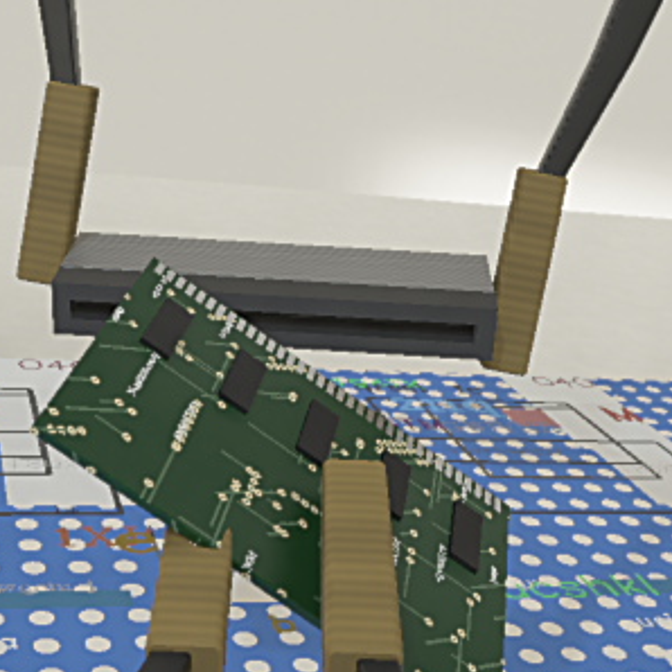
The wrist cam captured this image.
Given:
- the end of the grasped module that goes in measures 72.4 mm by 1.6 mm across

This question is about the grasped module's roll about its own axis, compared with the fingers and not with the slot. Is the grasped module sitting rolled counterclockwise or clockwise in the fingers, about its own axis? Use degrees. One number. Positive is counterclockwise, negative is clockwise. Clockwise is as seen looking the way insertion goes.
-32
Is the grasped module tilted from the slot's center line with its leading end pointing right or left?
right
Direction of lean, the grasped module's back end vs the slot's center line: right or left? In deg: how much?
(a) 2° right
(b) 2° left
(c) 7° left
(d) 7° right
c
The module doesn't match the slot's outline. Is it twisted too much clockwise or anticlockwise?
clockwise
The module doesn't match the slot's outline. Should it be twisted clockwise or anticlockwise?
anticlockwise
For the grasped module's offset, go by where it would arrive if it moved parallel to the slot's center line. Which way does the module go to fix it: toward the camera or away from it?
Away from the camera, 2 mm.
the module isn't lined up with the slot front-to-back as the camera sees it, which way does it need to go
back, away from the camera
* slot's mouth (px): (272, 321)
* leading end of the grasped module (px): (331, 385)
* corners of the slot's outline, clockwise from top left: (70, 300), (477, 324), (475, 343), (70, 318)
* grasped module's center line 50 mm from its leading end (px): (271, 573)
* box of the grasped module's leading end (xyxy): [156, 261, 502, 506]
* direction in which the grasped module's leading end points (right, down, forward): [0.18, -0.35, 0.92]
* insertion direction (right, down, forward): [0.06, -0.37, 0.93]
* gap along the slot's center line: 23 mm
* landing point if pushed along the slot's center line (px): (335, 321)
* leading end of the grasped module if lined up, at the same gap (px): (261, 385)
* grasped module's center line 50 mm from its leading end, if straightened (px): (319, 581)
